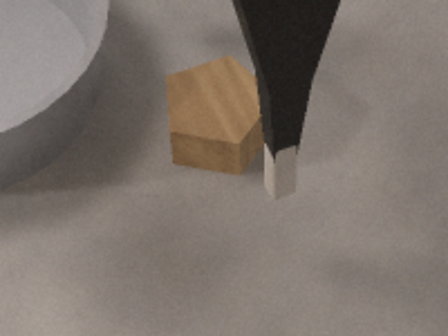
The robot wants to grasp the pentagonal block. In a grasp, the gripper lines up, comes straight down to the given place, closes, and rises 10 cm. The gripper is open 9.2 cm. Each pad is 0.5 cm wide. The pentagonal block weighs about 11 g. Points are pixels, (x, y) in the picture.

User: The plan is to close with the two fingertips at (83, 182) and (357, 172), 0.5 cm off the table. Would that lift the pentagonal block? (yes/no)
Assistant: no
